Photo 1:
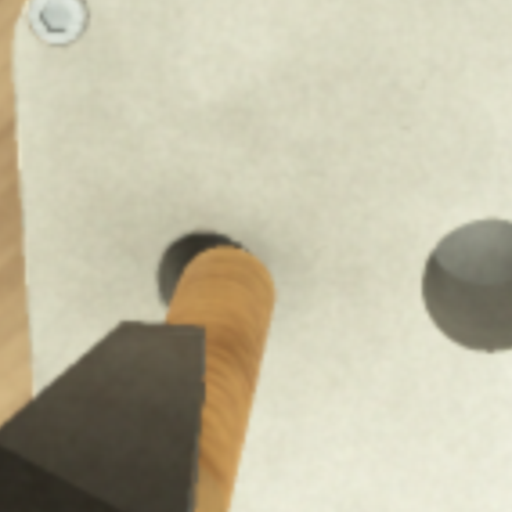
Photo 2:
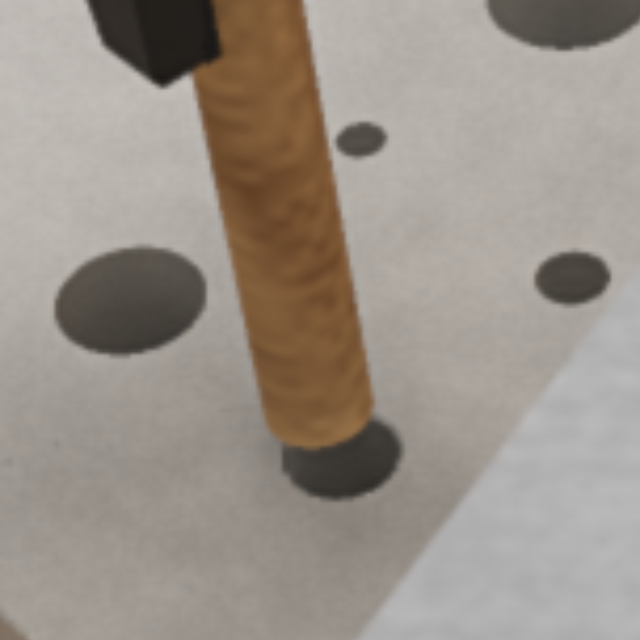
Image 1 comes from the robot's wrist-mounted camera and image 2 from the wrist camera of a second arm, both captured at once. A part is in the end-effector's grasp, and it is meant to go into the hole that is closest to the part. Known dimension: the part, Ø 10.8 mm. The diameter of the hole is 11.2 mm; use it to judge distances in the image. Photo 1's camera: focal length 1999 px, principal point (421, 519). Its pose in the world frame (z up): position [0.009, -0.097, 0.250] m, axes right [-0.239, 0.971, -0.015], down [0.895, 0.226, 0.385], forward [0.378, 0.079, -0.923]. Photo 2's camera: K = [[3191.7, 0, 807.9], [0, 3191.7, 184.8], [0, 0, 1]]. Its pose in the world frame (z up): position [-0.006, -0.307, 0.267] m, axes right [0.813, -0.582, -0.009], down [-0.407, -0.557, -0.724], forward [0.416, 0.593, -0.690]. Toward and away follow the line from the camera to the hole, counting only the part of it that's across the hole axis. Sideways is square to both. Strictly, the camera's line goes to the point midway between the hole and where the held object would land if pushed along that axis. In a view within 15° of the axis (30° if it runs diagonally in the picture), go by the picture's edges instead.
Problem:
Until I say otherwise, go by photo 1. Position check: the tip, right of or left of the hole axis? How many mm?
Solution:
Right, 2.7 mm
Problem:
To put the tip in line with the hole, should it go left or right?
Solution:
Left
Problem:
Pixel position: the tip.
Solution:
(227, 294)
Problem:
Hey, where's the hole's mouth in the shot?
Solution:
(206, 281)
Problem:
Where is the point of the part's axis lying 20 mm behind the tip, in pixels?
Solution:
(210, 348)
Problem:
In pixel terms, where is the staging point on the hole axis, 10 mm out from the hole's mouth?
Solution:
(195, 306)
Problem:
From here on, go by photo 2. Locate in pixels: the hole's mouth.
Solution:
(342, 453)
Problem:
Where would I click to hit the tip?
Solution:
(318, 407)
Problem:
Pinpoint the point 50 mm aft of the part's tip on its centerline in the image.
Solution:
(242, 15)
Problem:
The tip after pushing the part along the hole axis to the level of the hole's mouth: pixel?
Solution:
(324, 438)
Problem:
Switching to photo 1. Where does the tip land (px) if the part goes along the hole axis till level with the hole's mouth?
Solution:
(231, 282)
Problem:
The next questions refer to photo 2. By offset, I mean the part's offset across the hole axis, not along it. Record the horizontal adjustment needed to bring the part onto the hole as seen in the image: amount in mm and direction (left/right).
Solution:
1.5 mm right
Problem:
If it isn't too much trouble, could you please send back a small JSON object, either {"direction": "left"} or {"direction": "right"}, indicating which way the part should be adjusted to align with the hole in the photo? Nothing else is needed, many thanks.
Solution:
{"direction": "right"}
